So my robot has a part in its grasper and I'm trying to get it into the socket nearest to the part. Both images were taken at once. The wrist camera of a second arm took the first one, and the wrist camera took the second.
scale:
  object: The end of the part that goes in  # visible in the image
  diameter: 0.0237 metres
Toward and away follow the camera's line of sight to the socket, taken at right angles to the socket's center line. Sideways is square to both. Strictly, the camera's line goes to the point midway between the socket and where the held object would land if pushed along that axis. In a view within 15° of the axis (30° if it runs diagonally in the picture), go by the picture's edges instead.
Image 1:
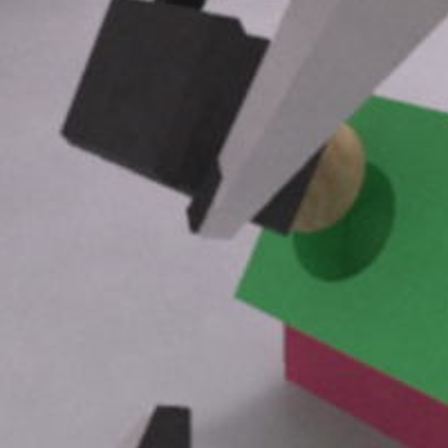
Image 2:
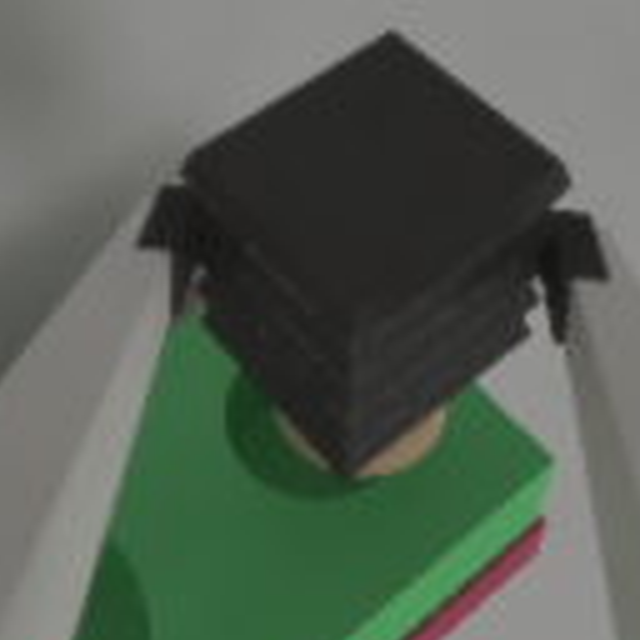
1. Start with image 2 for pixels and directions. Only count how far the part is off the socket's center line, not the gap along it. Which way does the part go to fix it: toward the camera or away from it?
Away from the camera, 2 mm.

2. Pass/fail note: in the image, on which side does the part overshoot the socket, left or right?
Right
